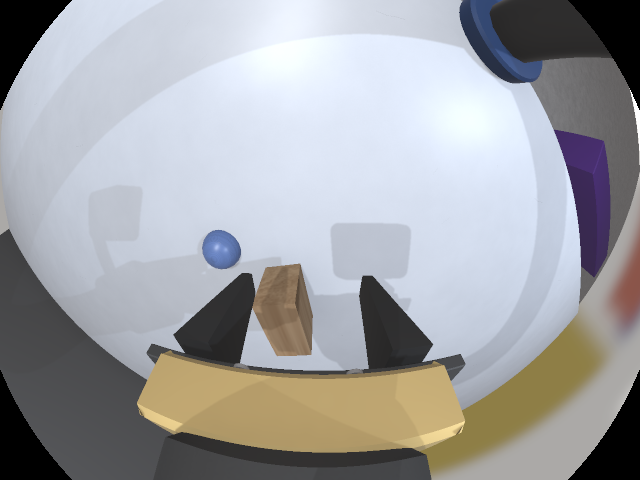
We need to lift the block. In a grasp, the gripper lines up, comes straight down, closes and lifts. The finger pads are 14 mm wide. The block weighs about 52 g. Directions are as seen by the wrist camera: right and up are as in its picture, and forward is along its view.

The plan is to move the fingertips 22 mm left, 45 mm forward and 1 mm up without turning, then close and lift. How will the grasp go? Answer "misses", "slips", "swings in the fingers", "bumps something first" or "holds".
holds

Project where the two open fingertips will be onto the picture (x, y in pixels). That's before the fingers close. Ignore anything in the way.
[244, 270] and [319, 272]

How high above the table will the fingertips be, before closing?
17 mm

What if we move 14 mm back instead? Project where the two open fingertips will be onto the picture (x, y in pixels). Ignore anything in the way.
[245, 289] and [366, 292]

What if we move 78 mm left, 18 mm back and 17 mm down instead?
[136, 305] and [210, 321]

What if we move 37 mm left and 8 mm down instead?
[198, 293] and [292, 300]

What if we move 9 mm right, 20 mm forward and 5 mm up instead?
[277, 270] and [369, 271]

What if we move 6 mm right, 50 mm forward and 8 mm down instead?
[281, 281] and [356, 282]

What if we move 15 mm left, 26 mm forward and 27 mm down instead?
[246, 312] and [329, 316]

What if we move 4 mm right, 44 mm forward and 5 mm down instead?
[277, 278] and [355, 280]

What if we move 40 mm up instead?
[253, 210] and [361, 211]
